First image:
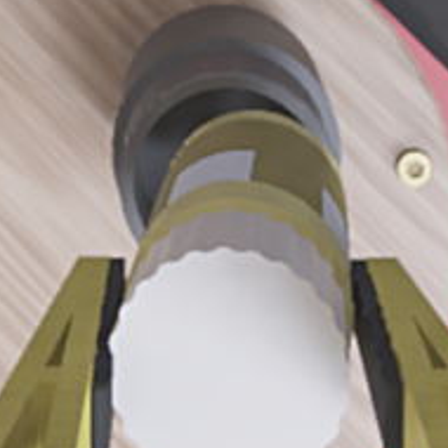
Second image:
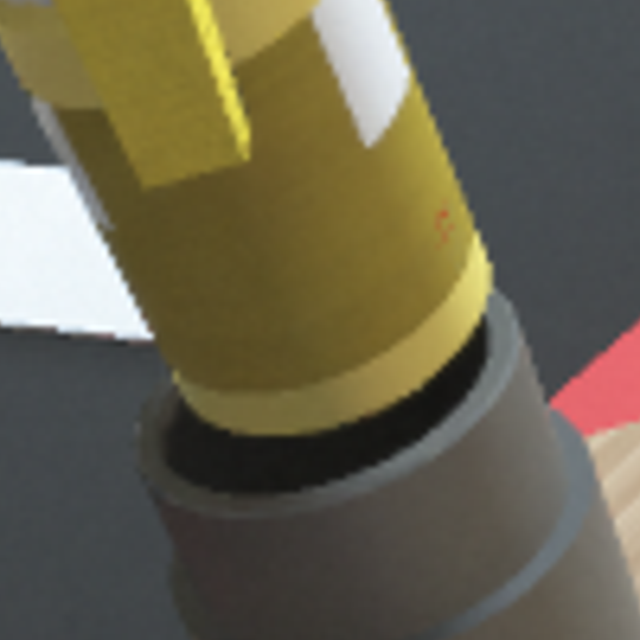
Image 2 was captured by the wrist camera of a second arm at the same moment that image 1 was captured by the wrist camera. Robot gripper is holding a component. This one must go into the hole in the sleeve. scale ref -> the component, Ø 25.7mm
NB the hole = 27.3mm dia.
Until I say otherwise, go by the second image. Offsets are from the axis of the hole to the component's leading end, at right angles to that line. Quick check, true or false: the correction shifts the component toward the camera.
True
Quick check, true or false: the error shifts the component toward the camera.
False
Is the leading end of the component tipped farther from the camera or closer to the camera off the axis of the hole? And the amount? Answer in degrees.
farther, 5 degrees
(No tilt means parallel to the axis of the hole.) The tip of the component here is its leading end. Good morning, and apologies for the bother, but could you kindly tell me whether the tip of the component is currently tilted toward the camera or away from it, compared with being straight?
Away
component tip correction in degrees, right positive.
-2
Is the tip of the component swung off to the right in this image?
Yes.
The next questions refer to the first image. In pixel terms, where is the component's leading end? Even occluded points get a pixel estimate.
[255, 198]
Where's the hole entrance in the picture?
[228, 183]
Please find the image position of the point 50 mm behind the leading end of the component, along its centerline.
[231, 350]
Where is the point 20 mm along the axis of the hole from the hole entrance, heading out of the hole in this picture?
[232, 234]
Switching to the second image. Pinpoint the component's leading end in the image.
[336, 338]
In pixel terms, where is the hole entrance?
[318, 382]
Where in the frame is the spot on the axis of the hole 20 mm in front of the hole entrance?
[235, 176]
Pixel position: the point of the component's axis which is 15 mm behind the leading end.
[272, 196]
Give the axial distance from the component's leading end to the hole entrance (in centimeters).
0.1 cm
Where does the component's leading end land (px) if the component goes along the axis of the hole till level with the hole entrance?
[341, 349]
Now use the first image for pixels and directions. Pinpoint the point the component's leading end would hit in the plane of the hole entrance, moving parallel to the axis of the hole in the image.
[255, 196]
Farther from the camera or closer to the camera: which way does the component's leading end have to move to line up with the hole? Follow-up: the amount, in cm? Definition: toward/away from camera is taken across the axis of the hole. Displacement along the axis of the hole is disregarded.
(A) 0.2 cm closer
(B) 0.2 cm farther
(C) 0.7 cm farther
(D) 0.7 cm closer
A
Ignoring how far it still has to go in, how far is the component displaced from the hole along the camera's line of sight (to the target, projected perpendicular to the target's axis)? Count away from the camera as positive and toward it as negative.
+2 mm
